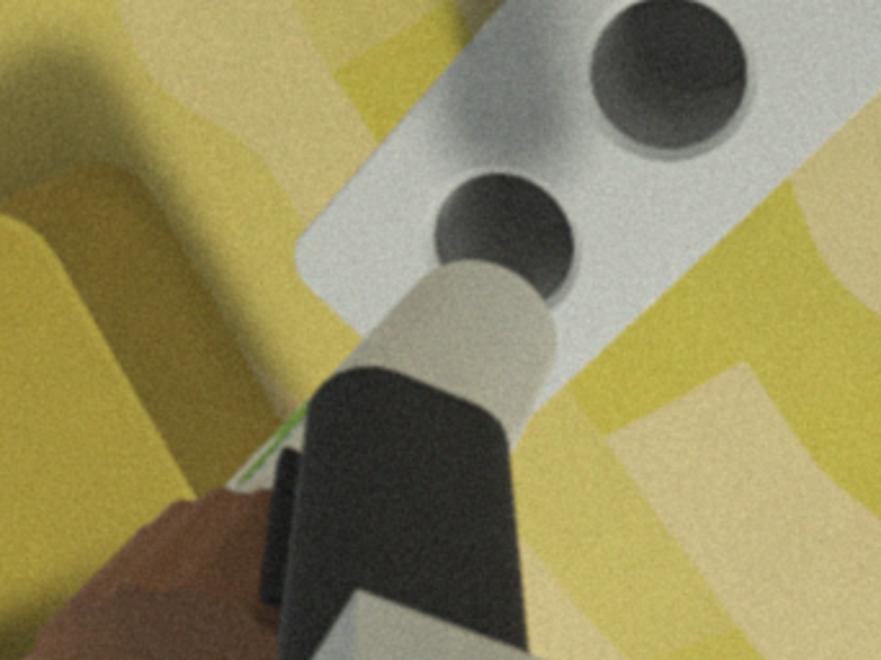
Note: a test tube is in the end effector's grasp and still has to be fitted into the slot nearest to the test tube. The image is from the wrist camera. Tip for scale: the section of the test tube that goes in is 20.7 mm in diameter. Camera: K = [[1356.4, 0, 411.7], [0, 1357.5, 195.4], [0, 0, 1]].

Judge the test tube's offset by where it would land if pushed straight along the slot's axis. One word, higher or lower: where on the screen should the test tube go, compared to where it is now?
higher
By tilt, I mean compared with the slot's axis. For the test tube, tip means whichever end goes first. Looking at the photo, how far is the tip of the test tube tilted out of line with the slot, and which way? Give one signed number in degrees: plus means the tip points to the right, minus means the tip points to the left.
-2°
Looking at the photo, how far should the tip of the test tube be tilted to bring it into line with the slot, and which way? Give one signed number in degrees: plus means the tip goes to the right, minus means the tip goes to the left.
2°
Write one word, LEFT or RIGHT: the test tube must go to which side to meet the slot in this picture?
LEFT
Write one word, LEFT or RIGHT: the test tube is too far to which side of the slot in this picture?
RIGHT
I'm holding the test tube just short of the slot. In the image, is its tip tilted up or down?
Down
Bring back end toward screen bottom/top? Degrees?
Toward screen bottom, 3°
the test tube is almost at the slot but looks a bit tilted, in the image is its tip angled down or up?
its tip is angled down.
